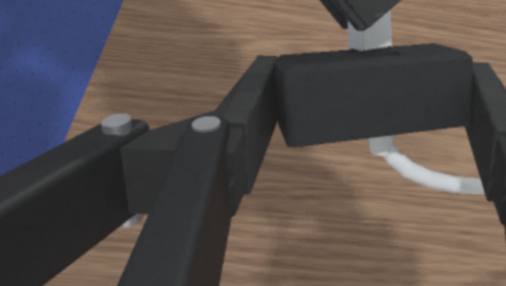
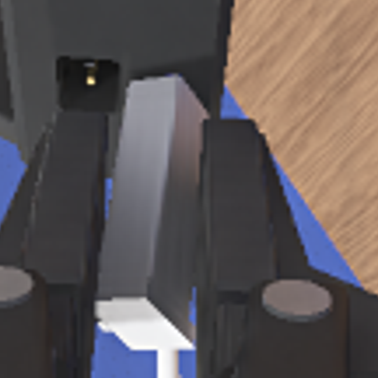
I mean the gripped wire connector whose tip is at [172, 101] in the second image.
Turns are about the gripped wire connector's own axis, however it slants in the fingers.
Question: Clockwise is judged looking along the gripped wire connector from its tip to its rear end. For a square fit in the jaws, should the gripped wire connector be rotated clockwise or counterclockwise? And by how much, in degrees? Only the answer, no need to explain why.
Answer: Counterclockwise, 25°
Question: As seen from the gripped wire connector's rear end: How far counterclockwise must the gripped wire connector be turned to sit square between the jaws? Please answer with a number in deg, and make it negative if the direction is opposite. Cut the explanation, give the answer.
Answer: -25
